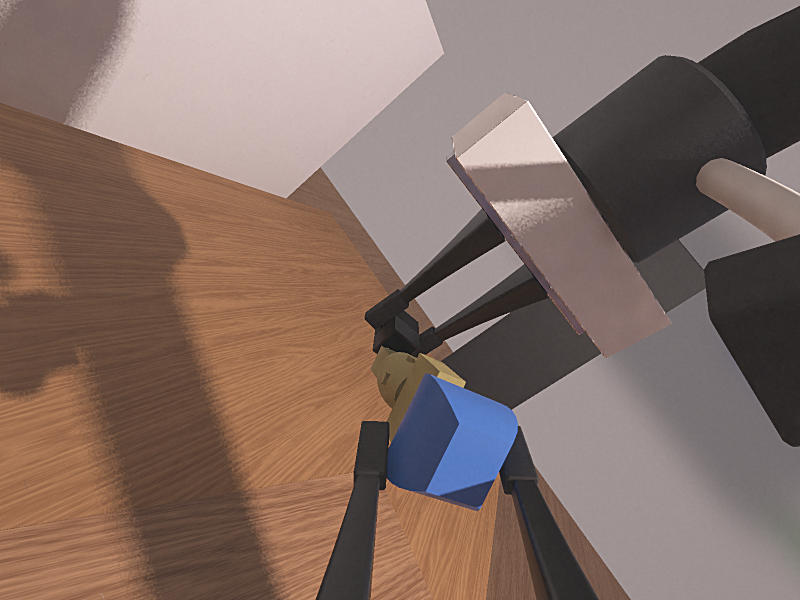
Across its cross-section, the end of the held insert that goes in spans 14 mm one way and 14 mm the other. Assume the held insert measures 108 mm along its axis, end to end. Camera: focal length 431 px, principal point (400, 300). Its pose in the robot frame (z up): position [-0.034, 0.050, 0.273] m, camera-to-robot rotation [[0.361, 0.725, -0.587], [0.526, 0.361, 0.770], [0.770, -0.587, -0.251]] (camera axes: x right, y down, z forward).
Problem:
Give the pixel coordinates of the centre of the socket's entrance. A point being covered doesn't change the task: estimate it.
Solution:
(396, 349)
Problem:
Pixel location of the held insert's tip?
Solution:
(386, 361)
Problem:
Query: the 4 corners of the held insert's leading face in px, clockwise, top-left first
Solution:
(381, 346), (402, 354), (392, 376), (371, 367)
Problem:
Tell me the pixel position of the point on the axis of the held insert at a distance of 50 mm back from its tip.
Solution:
(414, 396)
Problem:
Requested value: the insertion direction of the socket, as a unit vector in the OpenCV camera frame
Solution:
[0.01, -0.42, 0.91]
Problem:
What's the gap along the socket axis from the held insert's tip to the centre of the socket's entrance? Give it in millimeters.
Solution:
3.7 mm
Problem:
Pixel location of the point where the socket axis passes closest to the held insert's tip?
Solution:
(396, 353)
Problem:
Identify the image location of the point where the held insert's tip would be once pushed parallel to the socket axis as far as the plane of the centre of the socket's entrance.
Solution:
(387, 357)
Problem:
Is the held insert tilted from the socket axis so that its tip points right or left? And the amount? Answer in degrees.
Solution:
left, 15.4°
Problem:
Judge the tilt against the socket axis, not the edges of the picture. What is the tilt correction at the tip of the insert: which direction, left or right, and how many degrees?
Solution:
Right, 15.4°
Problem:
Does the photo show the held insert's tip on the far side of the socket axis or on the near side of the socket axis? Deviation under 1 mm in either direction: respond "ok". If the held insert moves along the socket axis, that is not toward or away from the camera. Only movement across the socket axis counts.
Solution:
far side
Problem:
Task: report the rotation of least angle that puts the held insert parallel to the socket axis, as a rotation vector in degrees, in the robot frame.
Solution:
[12, 18, 0]
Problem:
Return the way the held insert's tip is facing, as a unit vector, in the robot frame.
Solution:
[-0.78, 0.52, -0.34]
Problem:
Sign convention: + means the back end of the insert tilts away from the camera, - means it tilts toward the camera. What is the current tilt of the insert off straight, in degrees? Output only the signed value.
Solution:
-15.0
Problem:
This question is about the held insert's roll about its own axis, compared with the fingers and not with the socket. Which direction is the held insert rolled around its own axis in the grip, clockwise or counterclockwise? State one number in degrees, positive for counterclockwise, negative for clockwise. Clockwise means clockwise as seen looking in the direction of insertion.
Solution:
-25.3
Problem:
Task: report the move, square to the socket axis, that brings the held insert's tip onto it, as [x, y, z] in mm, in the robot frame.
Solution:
[-0.2, -0.6, 7.2]
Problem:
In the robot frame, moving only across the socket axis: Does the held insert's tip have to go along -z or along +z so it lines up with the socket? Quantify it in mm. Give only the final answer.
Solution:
+z, 7.2 mm
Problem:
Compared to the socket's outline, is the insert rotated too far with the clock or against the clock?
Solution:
against
